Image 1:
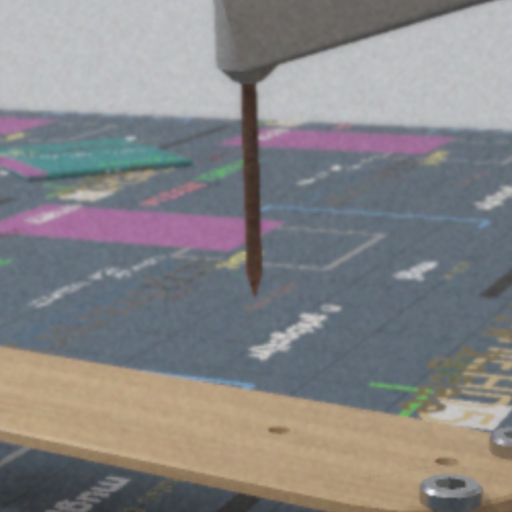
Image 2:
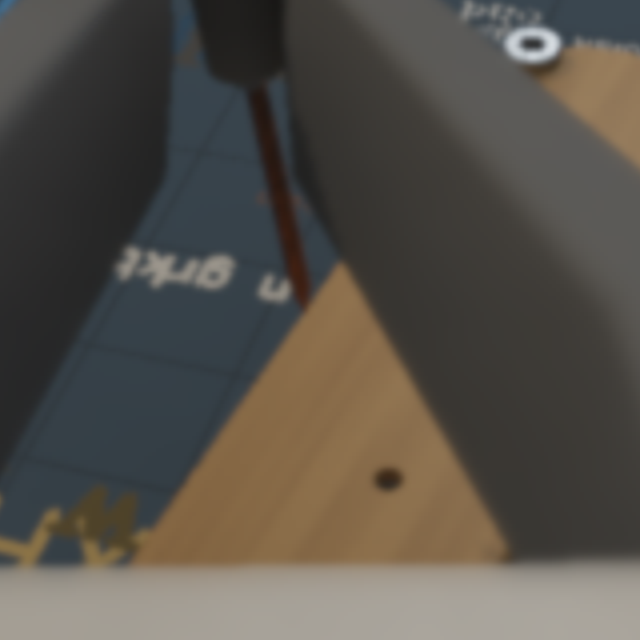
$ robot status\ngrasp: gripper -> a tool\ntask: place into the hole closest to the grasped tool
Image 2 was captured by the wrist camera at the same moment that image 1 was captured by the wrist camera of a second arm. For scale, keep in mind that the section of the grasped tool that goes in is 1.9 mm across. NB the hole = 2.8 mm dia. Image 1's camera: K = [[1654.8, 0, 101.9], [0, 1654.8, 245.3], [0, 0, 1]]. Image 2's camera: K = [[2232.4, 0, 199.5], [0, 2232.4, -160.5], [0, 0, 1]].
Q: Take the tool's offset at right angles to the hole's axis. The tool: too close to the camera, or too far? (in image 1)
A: Too close

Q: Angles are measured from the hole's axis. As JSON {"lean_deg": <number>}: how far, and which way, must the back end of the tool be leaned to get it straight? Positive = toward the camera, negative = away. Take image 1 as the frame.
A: {"lean_deg": -6}

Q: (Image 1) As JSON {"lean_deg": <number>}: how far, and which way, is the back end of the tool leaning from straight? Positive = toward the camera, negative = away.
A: {"lean_deg": 6}

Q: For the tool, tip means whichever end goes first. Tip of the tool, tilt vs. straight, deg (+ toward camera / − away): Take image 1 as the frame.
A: -6°

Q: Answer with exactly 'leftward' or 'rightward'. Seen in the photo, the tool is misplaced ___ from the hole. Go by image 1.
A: leftward

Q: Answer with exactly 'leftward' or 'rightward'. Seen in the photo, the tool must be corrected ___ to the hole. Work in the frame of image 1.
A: rightward

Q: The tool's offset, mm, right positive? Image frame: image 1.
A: -2.8 mm
